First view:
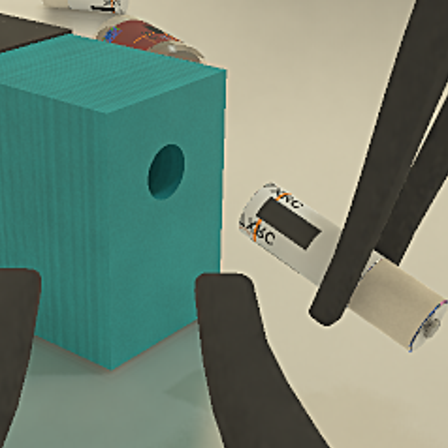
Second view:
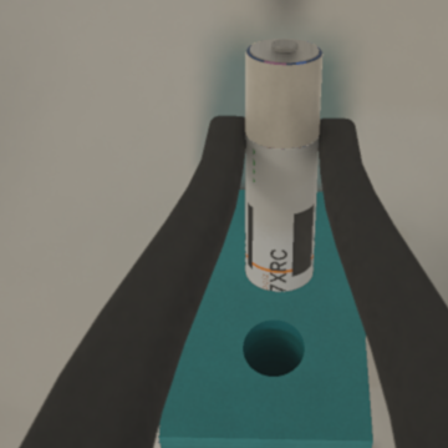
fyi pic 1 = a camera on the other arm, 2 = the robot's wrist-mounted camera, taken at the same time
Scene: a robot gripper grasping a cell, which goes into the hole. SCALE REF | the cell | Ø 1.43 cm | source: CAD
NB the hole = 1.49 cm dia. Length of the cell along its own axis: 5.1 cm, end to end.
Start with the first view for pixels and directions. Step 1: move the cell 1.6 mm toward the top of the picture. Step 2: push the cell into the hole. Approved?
Not yet. Swing the cell's rear end 16 degrees toward the top of the picture and 9 degrees toward the viewer, pivoting on its leading end. Then make that move, and slide it straight in.
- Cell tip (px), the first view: [257, 207]
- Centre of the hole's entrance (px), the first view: [166, 172]
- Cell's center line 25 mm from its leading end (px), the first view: [339, 264]
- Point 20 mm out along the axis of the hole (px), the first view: [229, 191]
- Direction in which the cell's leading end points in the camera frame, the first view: [-0.72, -0.55, 0.43]
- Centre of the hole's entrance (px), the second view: [273, 347]
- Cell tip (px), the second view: [279, 271]
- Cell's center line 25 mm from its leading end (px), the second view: [281, 168]
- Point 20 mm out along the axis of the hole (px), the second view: [274, 300]
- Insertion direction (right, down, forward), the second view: [-0.03, 0.74, 0.67]
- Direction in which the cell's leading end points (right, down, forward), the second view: [-0.03, 0.91, 0.40]
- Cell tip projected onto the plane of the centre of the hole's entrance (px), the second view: [277, 342]
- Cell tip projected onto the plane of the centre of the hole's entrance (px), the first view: [164, 177]
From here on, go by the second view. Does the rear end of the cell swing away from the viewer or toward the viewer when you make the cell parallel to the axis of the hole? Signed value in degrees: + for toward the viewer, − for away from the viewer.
18
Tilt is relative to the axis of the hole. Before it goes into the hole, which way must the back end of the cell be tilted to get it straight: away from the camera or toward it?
The back end must be tilted 18° toward the camera.
